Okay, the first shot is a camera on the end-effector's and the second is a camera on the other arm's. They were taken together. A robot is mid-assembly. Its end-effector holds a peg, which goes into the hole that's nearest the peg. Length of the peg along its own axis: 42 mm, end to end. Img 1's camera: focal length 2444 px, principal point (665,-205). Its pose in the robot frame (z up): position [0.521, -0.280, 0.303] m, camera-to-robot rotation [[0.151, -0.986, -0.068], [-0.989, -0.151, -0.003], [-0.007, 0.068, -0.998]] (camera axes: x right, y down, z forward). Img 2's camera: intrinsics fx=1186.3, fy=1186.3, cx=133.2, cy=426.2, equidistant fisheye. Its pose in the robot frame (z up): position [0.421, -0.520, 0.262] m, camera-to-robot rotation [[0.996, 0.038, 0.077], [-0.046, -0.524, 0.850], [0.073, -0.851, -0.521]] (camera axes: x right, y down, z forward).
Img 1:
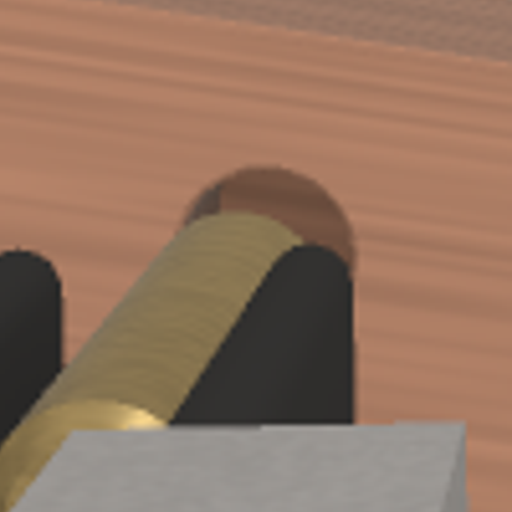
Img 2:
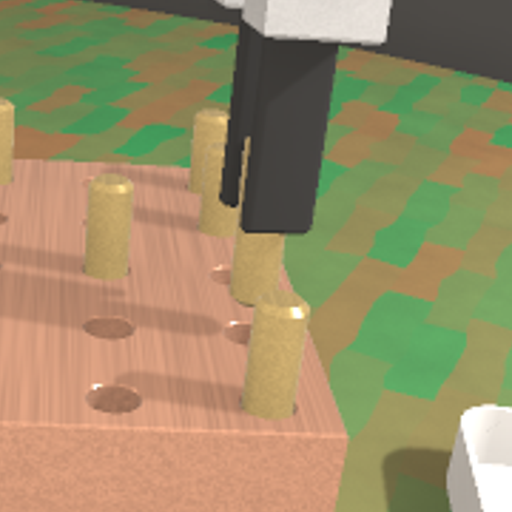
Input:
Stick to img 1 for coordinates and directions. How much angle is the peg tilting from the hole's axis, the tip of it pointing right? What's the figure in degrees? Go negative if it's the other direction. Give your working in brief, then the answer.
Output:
Tip at (241,292)
20 mm back along its center line: (180,386)
If it were straight, that would be at (181,383)
The difference has a component of 1.0 px left
At about 16.67 px/mm, that's 1.0 / 16.67 = 0.1 mm
Its tail end leans asin(0.1 / 20) = 0° that way
So: 0
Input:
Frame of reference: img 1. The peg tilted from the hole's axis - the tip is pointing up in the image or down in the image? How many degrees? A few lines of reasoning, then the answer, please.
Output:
Tip at (241,292)
20 mm back along its center line: (180,386)
If it were straight, that would be at (181,383)
The difference has a component of 3.3 px down in the image
At about 16.38 px/mm, that's 3.3 / 16.38 = 0.2 mm
Its tail end leans asin(0.2 / 20) = 1° that way, so its tip points up in the image
So: up, 1 degree
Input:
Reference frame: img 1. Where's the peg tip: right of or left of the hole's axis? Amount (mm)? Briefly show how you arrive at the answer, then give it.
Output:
Tip at (241,292), hole at (264,257)
Gap along the axis ≈ 9.4 mm
Pushed straight in, it lands at (264,257)
Its miss has a component of 0.2 px right
Scale that way ≈ 13.89 px/mm
Offset = 0.2 / 13.89 = 0.0 mm
So: 0.0 mm
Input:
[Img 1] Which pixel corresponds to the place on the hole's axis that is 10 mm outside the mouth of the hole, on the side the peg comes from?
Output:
(239,295)
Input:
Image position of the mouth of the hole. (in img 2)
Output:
(248,333)
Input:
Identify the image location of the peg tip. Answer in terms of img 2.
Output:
(252,300)
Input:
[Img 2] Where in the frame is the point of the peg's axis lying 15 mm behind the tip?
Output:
(259,244)
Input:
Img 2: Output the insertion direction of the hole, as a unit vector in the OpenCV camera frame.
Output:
[-0.07, 0.85, 0.52]
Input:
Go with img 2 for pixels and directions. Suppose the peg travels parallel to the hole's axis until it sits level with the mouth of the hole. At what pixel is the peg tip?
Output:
(248,333)
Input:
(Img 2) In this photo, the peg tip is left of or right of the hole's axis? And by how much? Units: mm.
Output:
0.0 mm
